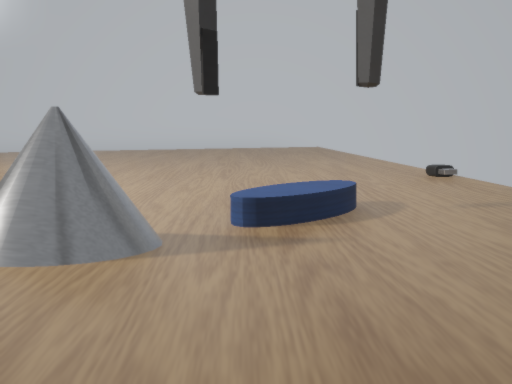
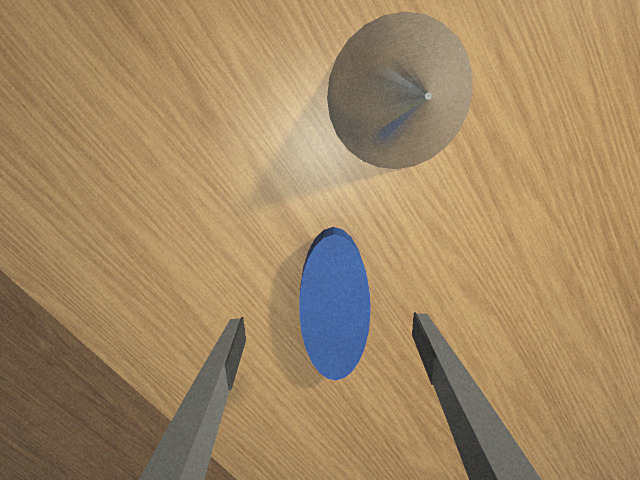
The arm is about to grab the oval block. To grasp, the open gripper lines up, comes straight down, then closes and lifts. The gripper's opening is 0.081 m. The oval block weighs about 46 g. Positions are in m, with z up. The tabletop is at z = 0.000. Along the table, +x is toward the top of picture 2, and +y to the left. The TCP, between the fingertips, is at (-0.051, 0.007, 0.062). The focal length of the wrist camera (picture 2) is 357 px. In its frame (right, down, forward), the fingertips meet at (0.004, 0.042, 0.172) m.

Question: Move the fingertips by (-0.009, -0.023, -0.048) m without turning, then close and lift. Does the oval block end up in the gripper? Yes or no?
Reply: No

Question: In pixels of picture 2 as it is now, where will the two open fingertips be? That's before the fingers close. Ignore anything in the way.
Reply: (298, 294) and (429, 290)
